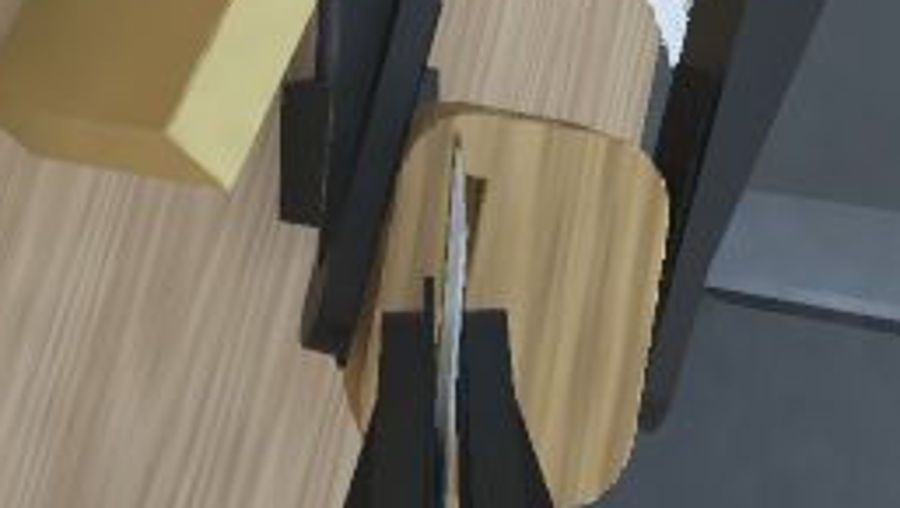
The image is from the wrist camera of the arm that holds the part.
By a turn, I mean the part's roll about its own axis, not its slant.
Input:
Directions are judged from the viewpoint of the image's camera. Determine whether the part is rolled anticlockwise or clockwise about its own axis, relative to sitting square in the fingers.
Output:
clockwise
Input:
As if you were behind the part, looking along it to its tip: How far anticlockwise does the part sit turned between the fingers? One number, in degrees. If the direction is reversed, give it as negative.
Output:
-6
